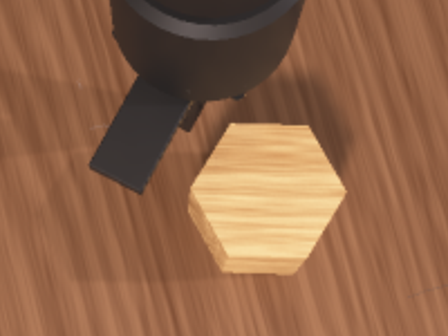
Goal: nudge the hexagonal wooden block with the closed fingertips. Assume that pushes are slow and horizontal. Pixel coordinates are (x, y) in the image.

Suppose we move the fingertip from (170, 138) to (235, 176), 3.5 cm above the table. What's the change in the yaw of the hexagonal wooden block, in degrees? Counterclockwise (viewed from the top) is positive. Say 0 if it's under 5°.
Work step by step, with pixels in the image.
In the image, it goes mostly right.
The center of mass is at (263, 202). Projected to the push's height, it's at (267, 193).
The push's line passes through the center of mass.
Pushing right, through the center of mass, slides it with almost no turn.
Answer: 0
